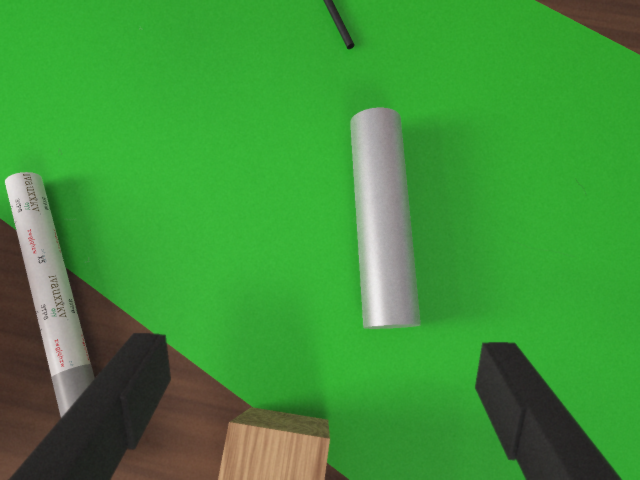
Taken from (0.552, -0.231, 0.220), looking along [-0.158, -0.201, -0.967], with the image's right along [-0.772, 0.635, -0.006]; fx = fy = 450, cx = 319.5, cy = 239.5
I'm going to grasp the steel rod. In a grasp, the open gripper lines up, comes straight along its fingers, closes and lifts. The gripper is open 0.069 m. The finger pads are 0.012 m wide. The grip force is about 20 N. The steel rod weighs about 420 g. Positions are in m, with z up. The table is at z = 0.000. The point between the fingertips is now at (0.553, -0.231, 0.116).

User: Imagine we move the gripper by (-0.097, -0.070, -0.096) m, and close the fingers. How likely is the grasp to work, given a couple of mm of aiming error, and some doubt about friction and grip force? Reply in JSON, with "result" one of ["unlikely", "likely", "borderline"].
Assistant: {"result": "borderline"}

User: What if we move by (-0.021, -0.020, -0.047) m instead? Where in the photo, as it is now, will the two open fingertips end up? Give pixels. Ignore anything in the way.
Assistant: (231, 271) and (434, 276)
